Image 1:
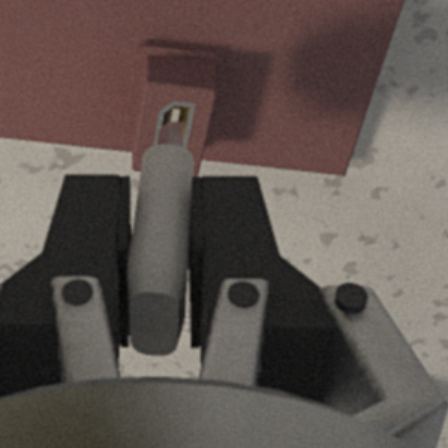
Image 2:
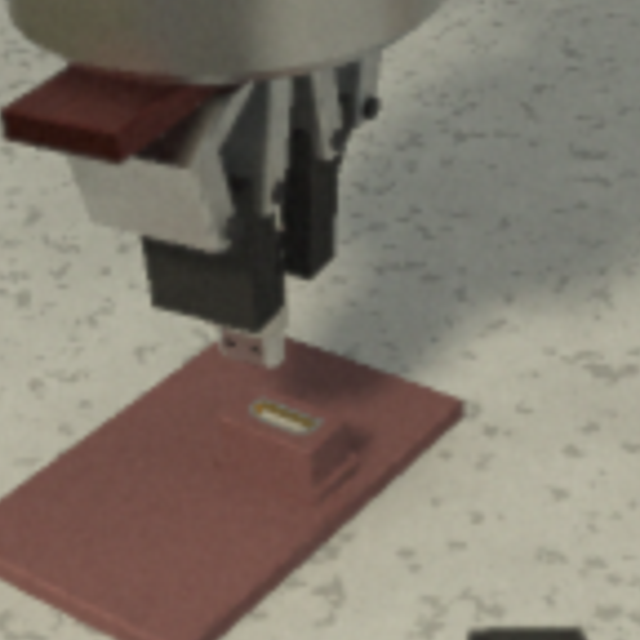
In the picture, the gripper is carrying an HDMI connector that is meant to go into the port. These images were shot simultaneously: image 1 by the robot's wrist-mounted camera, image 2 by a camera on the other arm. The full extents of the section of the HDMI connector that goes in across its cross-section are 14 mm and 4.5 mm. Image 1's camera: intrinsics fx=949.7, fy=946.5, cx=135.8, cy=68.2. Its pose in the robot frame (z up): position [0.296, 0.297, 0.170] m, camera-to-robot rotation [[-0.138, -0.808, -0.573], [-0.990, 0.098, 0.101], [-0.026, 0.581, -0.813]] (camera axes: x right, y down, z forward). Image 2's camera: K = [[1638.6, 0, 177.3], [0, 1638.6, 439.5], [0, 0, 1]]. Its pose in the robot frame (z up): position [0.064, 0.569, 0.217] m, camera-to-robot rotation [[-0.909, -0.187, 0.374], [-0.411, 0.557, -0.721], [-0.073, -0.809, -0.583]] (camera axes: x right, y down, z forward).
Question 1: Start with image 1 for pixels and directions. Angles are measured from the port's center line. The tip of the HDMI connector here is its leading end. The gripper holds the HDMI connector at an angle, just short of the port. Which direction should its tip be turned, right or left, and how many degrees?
Left, 3.7 degrees
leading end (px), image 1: (170, 149)
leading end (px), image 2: (250, 357)
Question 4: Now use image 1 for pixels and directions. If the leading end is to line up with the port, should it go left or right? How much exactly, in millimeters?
right, 0.4 mm
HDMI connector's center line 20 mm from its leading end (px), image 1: (163, 223)
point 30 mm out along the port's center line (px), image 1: (173, 239)
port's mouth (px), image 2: (282, 417)
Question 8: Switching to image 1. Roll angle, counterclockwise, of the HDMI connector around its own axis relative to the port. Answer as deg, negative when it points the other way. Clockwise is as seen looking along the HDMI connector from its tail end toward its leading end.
7.6
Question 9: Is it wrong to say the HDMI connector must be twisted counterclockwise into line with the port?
Yes
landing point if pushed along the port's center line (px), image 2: (253, 410)
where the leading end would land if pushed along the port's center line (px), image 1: (170, 107)
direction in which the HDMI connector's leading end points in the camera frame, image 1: [0.09, -0.57, 0.82]
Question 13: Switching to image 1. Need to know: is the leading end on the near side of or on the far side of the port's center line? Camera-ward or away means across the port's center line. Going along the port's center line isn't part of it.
near side
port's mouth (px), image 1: (172, 133)
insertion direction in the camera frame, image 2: [0.07, 0.81, 0.58]
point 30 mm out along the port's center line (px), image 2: (277, 293)
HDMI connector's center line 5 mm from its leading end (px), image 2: (248, 337)
